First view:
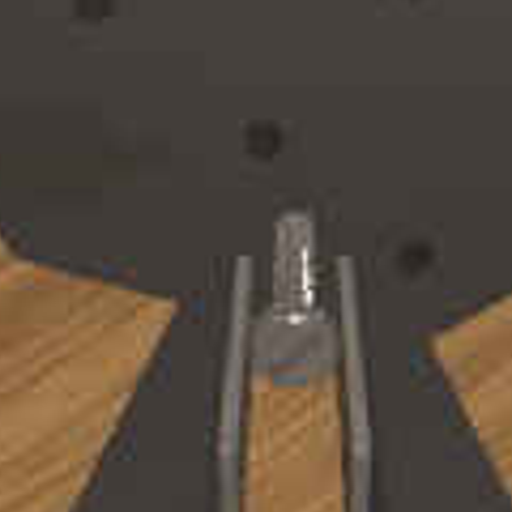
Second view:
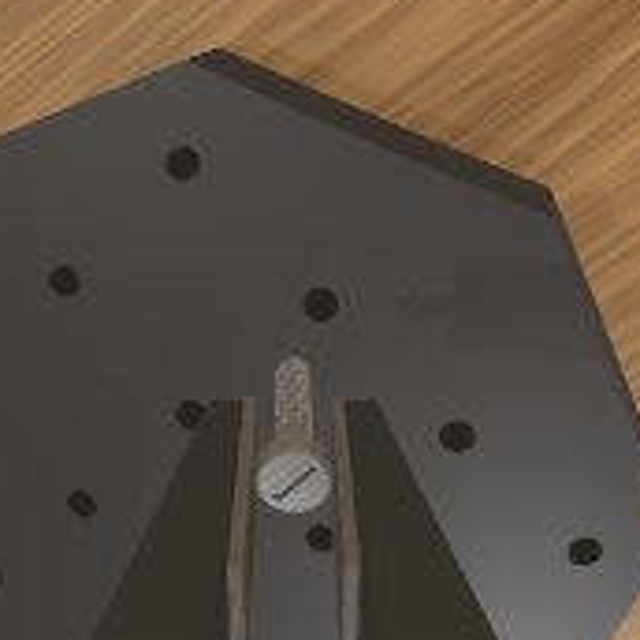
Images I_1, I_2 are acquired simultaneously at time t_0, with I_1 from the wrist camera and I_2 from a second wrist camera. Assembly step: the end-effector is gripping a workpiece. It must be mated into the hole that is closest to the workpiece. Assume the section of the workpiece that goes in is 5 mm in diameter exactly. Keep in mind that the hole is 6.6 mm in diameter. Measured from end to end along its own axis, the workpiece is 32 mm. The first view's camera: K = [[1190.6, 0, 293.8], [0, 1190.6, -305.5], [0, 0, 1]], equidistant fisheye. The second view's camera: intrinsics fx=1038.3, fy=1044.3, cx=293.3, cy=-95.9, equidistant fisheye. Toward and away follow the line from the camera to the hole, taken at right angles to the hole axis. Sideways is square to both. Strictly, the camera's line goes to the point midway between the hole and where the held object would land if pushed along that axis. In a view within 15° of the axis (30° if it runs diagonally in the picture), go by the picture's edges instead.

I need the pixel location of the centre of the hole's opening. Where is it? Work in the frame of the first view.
(263, 141)
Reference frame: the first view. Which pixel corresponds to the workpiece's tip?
(294, 227)
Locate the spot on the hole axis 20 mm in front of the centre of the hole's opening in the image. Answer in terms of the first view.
(294, 196)
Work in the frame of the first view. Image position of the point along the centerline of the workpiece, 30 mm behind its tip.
(294, 346)
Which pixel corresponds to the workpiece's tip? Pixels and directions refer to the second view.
(293, 371)
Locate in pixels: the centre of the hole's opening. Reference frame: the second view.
(320, 304)
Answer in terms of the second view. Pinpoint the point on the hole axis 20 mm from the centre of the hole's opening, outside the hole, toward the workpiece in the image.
(293, 347)
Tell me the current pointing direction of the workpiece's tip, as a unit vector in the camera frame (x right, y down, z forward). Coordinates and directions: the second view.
[0.00, 0.00, 1.00]
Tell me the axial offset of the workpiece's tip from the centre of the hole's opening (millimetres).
29.2 mm
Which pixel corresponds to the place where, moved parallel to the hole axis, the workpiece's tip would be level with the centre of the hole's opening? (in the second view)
(332, 305)
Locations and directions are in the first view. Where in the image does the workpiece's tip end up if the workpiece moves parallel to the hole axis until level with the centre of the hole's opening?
(249, 142)
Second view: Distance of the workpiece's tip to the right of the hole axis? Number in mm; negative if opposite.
+1.9
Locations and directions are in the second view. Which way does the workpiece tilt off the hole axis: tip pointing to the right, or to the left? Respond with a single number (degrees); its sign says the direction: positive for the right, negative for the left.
-12
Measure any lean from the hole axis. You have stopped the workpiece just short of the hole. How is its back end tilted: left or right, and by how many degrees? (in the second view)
Right, 12°
